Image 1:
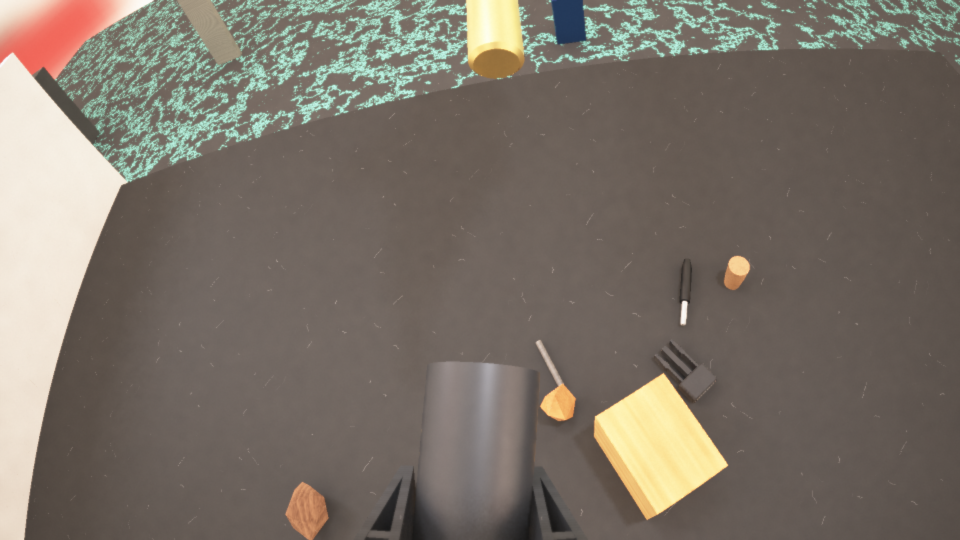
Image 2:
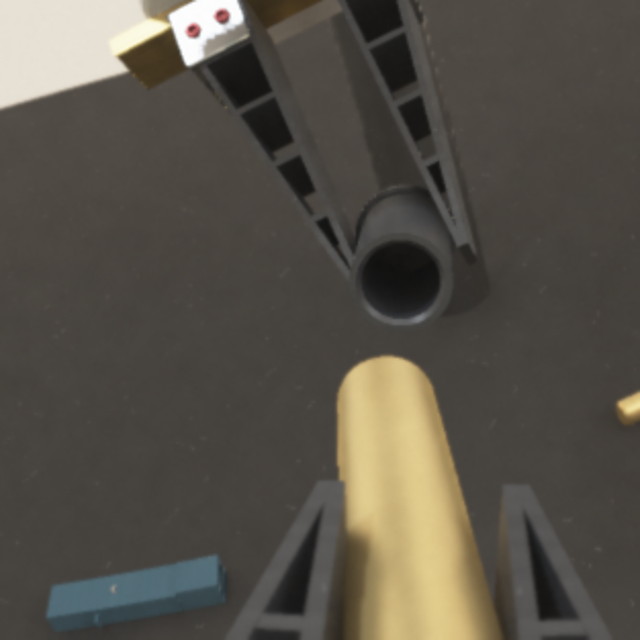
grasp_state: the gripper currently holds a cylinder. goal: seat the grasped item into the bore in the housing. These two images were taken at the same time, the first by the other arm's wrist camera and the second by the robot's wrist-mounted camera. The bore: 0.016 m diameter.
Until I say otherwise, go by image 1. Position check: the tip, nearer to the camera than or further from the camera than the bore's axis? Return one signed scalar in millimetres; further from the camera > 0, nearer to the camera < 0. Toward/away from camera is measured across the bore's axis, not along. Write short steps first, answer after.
Image 1: tip at [496, 64], bore at [483, 370]
Image 2: tip at [385, 399], bore at [400, 283]
Let g be the gap along the axis, d the offset away from image 1's camera, and s the offset to the right in image 1
s ≈ -2.0 mm
In image 1 it looks 67.8 mm out along the axis: 0.99 g - 0.12 d = 67.8
In image 2 it looks 16.0 mm out along the axis: 0.29 g + 0.81 d + 0.51 s = 16.0
Solving: g = 68.1 mm, d = -3.4 mm
Answer: -3.4
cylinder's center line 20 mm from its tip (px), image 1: [492, 7]
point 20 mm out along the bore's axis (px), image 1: [491, 267]
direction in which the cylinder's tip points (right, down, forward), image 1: [0.03, 0.95, -0.30]
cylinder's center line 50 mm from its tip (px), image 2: [414, 590]
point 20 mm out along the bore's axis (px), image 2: [397, 315]
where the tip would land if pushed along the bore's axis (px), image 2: [401, 263]
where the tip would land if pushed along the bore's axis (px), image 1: [472, 367]
